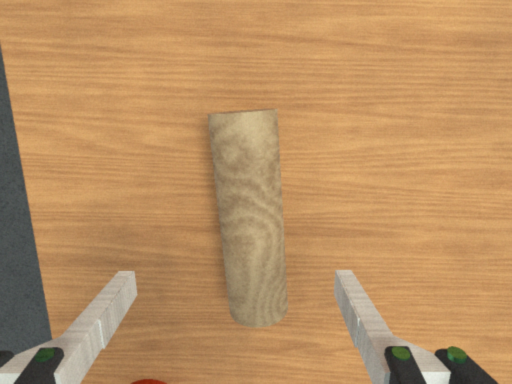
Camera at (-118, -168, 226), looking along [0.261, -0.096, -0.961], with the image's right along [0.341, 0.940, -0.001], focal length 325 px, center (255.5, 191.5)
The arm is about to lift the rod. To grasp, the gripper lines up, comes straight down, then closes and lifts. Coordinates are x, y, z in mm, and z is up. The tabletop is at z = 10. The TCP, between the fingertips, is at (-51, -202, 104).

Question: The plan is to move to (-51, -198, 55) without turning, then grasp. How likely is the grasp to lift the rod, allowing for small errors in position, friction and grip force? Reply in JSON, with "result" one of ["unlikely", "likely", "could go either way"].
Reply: {"result": "unlikely"}

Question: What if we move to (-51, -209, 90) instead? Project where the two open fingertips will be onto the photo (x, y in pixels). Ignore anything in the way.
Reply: (132, 271) and (312, 270)

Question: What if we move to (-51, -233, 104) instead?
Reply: (71, 304) and (265, 303)
